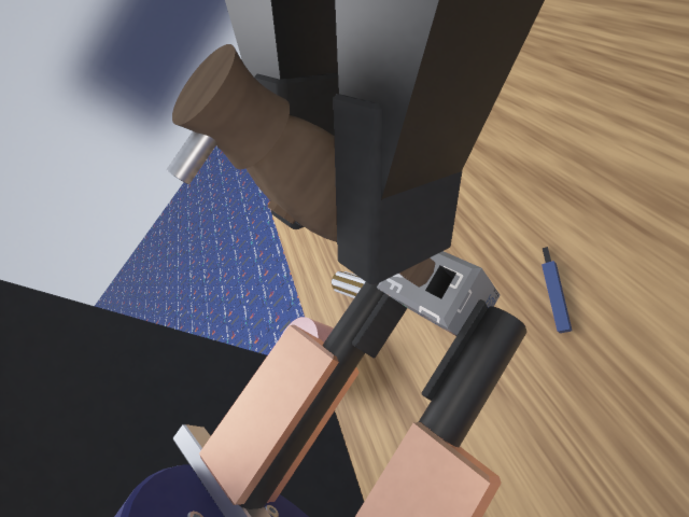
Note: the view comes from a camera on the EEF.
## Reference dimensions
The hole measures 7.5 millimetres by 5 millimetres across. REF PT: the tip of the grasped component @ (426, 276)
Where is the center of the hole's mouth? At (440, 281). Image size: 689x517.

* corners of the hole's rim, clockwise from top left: (439, 265), (456, 272), (441, 299), (424, 290)
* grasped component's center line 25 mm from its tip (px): (375, 232)
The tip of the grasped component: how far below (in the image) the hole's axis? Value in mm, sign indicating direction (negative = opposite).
-0.6
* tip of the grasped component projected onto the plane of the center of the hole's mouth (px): (431, 281)
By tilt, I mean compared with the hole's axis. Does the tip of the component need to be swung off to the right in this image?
No.
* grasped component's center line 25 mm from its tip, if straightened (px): (382, 235)
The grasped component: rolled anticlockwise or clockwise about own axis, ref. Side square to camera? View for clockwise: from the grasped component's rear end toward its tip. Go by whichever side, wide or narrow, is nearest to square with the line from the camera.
anticlockwise
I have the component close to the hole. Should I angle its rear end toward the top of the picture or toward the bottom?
Bottom
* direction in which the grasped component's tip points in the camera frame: [0.54, 0.38, 0.76]
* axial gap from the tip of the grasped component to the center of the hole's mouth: 3.9 mm
